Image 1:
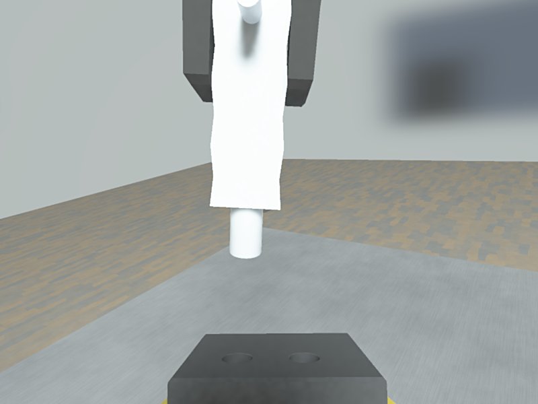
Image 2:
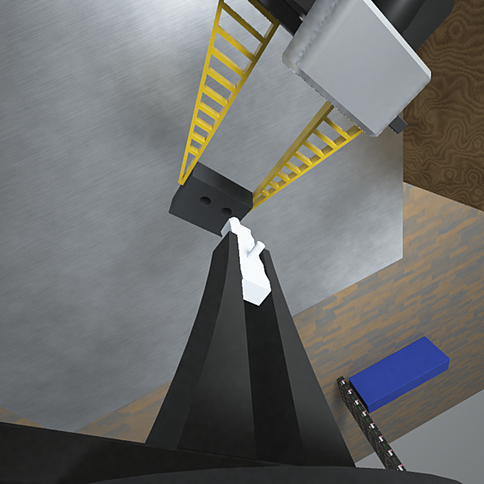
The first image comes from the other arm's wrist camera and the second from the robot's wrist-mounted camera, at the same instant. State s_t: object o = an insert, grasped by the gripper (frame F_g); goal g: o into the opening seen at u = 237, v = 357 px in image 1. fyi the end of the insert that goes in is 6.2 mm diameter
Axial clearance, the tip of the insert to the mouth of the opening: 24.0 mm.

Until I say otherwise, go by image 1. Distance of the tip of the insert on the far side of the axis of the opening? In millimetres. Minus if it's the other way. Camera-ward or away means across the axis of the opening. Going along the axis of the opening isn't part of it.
-14
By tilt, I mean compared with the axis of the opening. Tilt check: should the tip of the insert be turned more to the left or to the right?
right
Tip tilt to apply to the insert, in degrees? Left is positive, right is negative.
-2°
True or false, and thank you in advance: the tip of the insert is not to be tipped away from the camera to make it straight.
True
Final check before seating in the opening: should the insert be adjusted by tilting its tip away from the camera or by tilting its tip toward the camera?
It should be adjusted by tilting its tip 20° toward the camera.
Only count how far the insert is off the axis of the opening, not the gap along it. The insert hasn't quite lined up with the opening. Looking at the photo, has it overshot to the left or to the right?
It has overshot to the right.
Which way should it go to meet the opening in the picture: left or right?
Left
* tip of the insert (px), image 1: x=245, y=252
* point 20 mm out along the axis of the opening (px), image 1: x=237, y=268
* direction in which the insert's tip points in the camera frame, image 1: [-0.05, 0.98, 0.22]
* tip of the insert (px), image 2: x=233, y=222
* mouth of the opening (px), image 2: x=226, y=212
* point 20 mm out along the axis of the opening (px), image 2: x=224, y=234
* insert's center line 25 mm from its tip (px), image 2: x=239, y=245
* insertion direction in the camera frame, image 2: [0.00, -0.73, 0.68]
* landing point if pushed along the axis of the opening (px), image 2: x=234, y=195
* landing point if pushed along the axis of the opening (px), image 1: x=245, y=382
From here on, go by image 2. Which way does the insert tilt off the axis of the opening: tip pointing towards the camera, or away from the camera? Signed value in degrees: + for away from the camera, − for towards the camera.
19
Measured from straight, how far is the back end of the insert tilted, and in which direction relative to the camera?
19°, toward the camera
